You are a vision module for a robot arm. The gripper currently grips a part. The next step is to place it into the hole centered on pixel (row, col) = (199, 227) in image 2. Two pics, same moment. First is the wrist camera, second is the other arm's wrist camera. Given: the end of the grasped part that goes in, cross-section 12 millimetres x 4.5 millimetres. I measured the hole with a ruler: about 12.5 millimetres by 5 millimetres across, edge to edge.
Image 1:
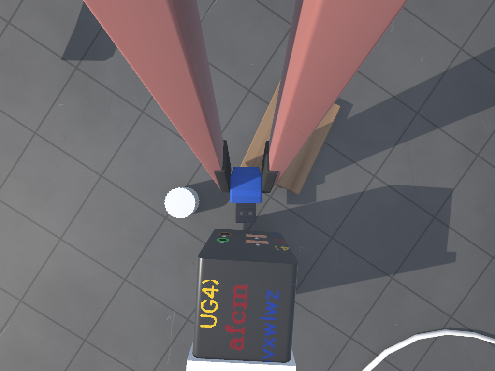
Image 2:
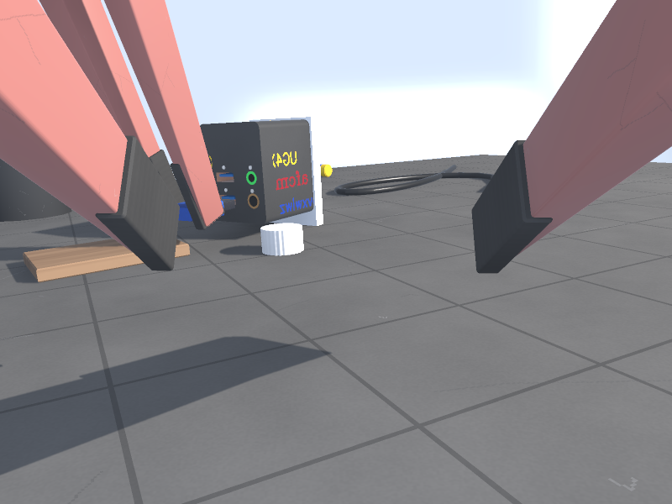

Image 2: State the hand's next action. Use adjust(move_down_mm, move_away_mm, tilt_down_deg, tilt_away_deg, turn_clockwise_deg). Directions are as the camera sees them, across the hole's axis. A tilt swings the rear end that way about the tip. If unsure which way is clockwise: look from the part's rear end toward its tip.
adjust(-1.9, 6.7, -1, 3, 0)

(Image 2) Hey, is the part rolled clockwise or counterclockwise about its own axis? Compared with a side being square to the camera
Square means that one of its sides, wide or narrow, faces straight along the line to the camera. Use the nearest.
Clockwise

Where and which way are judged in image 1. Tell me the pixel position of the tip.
[245, 222]

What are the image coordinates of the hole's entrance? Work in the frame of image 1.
[256, 235]

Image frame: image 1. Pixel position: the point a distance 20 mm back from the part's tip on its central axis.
[246, 189]

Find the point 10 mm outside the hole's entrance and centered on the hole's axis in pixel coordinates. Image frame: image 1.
[257, 219]

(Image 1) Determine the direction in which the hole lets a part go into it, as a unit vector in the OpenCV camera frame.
[-0.06, 1.00, 0.04]

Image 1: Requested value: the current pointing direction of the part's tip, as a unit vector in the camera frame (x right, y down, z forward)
[-0.01, 1.00, 0.04]

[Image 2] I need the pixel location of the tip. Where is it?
[226, 203]

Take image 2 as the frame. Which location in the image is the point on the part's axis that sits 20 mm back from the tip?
[199, 209]

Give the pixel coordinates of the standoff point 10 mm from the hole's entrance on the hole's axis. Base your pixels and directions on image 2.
[213, 202]

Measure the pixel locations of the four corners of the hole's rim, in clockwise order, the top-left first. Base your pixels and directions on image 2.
[218, 194], [235, 195], [236, 204], [219, 203]

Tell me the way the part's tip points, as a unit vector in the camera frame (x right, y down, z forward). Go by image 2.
[0.50, -0.23, 0.84]

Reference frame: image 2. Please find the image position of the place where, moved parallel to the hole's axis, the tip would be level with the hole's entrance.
[236, 201]

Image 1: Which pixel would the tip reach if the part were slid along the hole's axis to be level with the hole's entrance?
[244, 235]
